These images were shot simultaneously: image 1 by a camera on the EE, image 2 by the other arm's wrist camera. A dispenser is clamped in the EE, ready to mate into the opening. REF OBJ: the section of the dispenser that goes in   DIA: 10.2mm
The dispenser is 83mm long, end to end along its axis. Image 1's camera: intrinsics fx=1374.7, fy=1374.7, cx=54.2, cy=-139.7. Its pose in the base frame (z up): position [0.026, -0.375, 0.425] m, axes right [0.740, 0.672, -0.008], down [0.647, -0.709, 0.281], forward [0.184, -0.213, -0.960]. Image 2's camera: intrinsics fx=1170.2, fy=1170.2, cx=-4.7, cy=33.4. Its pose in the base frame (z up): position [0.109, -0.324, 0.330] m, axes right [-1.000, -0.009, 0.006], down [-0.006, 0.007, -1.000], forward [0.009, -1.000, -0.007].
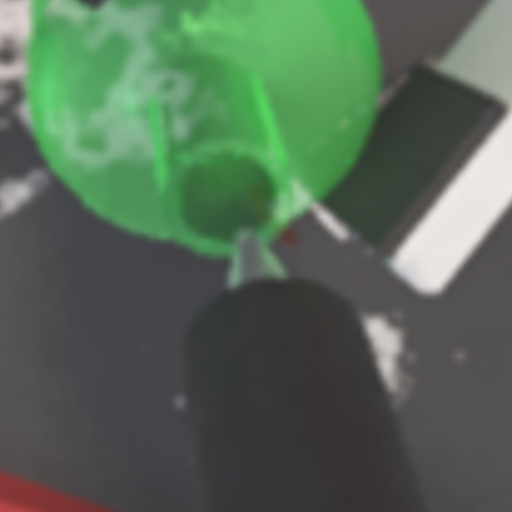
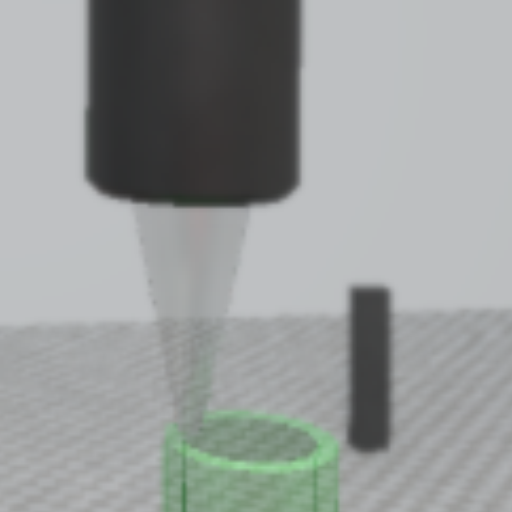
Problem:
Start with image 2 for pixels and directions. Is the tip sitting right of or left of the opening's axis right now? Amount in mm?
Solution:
4.9 mm left
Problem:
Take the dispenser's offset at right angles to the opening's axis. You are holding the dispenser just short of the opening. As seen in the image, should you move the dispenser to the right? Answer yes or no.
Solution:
Yes
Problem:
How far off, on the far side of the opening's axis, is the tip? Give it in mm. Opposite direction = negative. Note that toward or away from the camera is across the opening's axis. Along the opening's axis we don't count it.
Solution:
1.0
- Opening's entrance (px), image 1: (227, 198)
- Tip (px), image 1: (247, 237)
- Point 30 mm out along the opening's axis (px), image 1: (268, 382)
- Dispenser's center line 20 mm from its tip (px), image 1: (275, 355)
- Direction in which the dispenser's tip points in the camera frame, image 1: [0.01, -0.28, 0.96]
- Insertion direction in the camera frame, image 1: [0.01, -0.28, 0.96]
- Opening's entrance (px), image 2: (250, 438)
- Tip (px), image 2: (189, 428)
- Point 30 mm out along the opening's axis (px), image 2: (253, 72)
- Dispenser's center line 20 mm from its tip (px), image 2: (191, 189)
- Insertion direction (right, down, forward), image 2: [-0.01, 1.00, 0.01]
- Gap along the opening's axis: 0.1 mm
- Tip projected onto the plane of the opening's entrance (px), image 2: (189, 430)
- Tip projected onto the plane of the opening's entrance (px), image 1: (247, 236)
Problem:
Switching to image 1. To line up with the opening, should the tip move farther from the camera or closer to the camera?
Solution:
Closer
